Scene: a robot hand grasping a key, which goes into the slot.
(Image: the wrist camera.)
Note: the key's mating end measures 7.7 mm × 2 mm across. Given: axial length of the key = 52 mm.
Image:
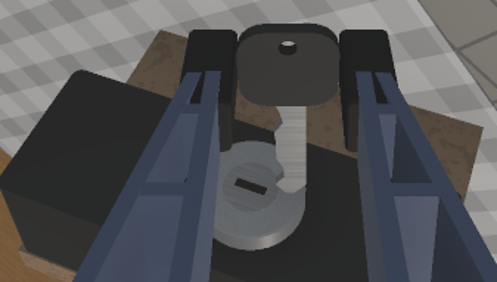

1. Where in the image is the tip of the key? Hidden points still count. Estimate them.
x=290, y=189

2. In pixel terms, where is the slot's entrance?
x=250, y=186

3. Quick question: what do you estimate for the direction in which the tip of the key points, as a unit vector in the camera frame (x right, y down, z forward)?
[0.03, 0.80, 0.60]

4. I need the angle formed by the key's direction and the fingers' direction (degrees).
80°

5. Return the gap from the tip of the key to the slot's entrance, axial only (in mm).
0.3 mm

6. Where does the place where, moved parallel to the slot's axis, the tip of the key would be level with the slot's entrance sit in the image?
x=290, y=189

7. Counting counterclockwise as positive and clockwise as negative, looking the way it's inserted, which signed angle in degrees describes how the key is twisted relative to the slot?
21°

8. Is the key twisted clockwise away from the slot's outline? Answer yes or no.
No

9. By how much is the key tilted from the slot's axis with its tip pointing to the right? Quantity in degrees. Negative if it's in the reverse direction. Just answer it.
0

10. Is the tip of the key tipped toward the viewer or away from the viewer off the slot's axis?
Toward

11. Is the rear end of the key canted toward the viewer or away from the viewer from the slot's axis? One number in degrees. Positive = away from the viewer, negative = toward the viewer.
6

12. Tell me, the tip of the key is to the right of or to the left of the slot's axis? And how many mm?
Right, 9.6 mm

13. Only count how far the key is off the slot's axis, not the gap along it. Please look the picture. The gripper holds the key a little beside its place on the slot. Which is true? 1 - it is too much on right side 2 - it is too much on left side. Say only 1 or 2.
1

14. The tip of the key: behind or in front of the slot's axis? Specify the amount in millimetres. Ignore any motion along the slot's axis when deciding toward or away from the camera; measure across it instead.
In front, 1.1 mm

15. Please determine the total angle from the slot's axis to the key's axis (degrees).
7°
